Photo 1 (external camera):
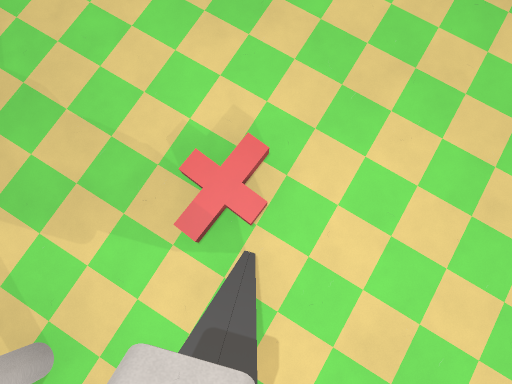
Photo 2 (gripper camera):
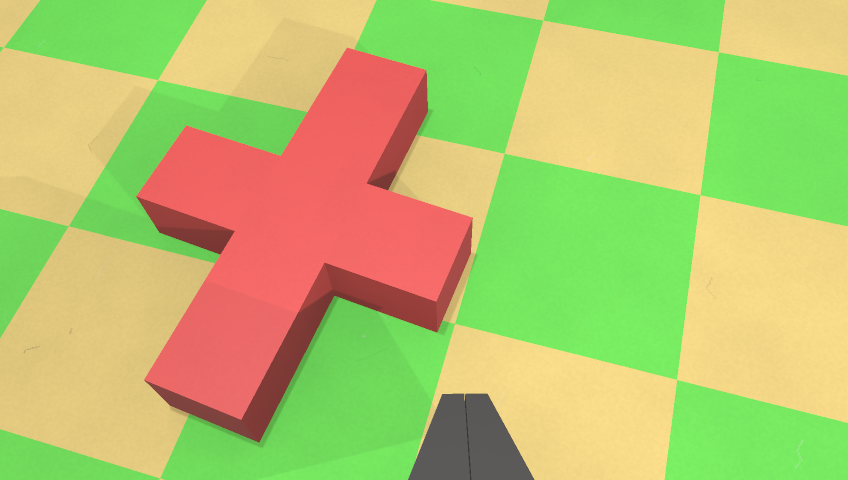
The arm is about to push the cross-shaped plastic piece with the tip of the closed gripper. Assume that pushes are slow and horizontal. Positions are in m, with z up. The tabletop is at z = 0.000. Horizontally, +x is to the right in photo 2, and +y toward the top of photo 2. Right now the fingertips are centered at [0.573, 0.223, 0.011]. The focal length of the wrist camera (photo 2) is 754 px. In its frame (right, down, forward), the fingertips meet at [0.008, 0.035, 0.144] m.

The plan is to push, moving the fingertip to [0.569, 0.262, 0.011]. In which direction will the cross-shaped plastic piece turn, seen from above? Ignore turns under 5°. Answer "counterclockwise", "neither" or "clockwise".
counterclockwise
